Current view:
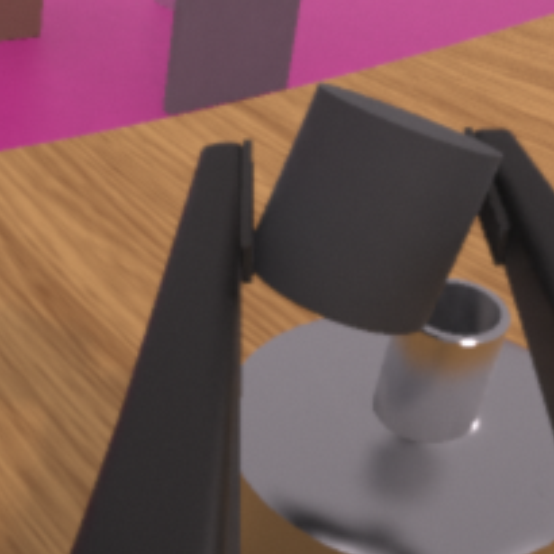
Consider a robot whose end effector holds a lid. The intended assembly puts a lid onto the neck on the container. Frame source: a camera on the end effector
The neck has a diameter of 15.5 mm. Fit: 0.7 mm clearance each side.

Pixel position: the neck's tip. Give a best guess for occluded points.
[455, 307]
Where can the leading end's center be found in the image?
[334, 289]
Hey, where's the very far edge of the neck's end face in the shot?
[460, 277]
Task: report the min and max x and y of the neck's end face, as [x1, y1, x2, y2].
[399, 276, 511, 342]
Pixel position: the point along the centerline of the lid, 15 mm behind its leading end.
[389, 169]
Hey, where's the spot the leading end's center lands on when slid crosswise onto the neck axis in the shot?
[477, 229]
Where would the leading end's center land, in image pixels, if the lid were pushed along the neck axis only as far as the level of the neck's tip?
[316, 373]
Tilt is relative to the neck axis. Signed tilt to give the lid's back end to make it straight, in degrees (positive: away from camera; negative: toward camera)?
-18.9°
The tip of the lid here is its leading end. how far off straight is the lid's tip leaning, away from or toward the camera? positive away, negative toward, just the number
-18.9°
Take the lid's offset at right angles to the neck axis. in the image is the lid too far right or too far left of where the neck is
too far left
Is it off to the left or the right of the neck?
left
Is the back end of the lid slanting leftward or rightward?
It slants rightward.
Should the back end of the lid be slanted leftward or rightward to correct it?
It should be slanted leftward.
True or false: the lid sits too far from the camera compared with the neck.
False
